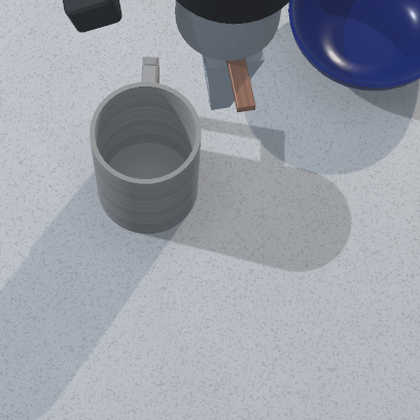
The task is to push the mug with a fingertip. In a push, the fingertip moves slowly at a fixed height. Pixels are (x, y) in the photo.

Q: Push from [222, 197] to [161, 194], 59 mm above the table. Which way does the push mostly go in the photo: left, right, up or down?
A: left

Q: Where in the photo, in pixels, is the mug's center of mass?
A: [147, 156]

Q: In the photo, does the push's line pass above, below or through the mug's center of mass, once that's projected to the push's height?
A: Below it

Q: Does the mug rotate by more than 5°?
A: Yes
